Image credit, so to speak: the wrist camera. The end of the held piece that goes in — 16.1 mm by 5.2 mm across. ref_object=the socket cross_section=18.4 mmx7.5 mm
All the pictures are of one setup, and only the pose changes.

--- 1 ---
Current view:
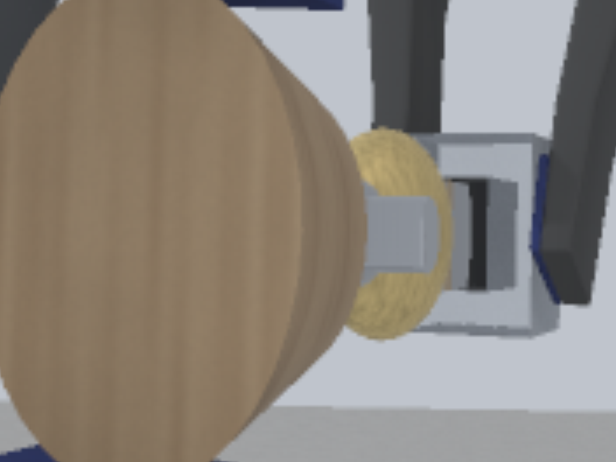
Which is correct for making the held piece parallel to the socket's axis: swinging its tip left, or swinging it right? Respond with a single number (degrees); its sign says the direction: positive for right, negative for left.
0.0
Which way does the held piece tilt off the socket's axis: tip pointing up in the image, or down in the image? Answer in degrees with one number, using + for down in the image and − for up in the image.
0.1
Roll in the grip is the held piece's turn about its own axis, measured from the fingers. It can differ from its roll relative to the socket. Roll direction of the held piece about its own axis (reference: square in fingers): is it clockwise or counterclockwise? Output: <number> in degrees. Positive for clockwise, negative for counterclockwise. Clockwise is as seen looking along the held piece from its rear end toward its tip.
-4.6
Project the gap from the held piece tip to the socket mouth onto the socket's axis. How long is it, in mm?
Hard to tell when looking along the axis: probably 0 to 20 mm. A look from the side would help.

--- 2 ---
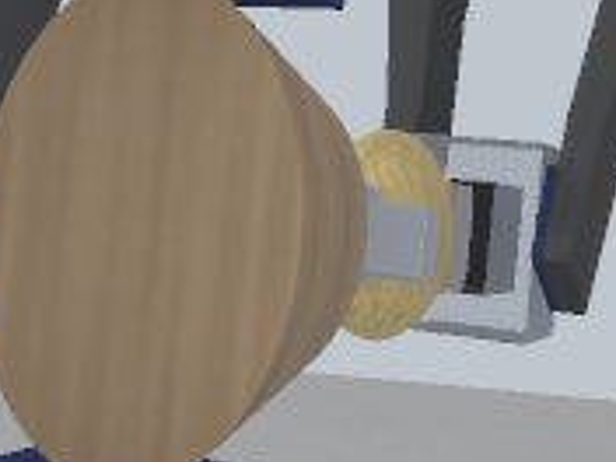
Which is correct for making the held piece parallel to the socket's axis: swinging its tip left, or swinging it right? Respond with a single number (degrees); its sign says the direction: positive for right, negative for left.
0.0
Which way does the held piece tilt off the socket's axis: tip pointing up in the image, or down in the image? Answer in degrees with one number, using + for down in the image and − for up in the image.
0.1
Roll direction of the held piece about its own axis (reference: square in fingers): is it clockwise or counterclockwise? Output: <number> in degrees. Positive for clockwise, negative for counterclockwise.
0.0
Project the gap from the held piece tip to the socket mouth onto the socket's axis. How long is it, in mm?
Hard to tell when looking along the axis: probably 1 to 23 mm. A look from the side would help.

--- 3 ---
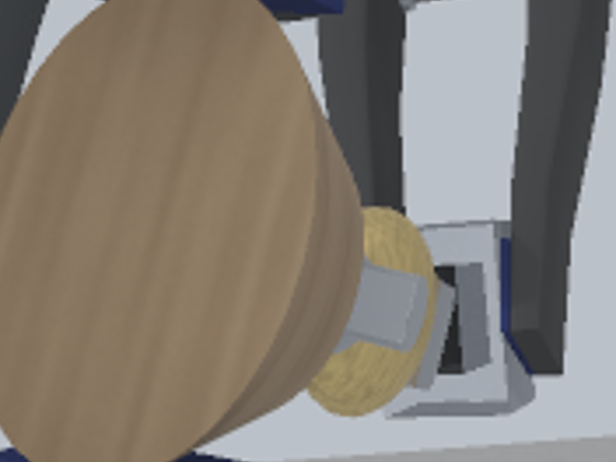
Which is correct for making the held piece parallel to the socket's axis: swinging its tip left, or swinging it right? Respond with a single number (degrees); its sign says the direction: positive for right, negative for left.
1.1
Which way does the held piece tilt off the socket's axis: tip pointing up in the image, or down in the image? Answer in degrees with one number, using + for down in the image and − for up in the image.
8.9
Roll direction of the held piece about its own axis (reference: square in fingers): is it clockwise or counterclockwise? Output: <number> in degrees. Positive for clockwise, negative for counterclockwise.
6.6
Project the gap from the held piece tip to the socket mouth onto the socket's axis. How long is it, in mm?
Hard to tell when looking along the axis: probably 9 to 32 mm. A look from the side would help.

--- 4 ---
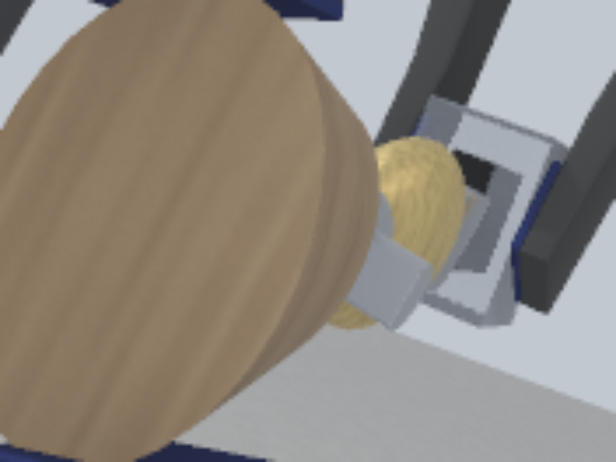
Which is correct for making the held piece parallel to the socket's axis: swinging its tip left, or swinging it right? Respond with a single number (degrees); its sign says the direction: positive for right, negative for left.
-0.9
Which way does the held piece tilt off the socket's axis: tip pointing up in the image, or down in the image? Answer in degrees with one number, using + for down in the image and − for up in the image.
-2.1
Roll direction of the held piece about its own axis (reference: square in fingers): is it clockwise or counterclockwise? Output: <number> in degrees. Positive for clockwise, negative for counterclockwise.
25.0
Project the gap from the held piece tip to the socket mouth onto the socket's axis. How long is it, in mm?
Hard to tell when looking along the axis: probably 0 to 20 mm. A look from the side would help.
